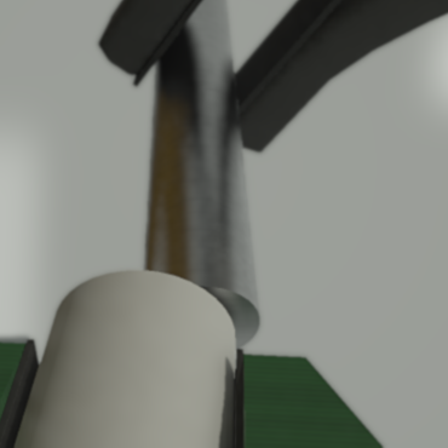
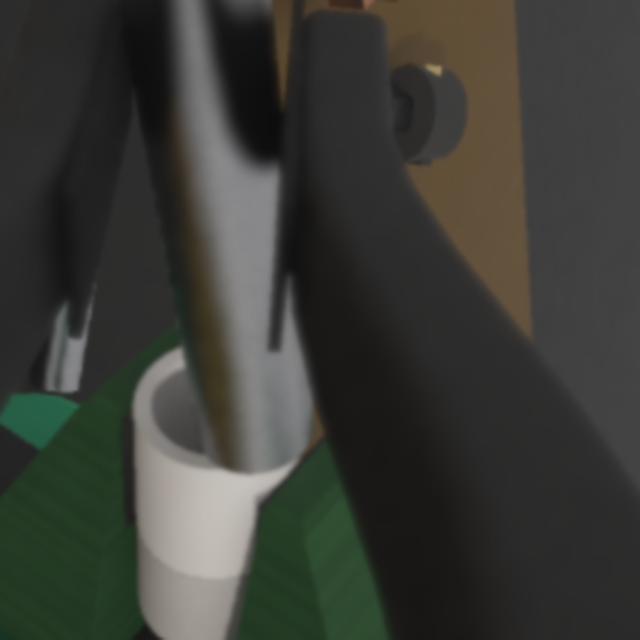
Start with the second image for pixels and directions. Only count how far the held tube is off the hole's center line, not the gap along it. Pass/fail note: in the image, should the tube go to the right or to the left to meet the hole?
To the left
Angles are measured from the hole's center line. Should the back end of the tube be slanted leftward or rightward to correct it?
It should be slanted rightward.
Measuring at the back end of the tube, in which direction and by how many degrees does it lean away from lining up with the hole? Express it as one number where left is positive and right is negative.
+7°
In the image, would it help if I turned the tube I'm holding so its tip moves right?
No
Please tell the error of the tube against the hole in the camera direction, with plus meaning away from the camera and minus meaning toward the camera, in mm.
-4 mm
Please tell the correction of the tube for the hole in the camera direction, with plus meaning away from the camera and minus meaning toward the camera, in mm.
+4 mm
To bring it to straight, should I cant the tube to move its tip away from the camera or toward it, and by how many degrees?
Tip toward the camera, 2°
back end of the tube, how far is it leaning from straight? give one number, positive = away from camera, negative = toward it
-2°
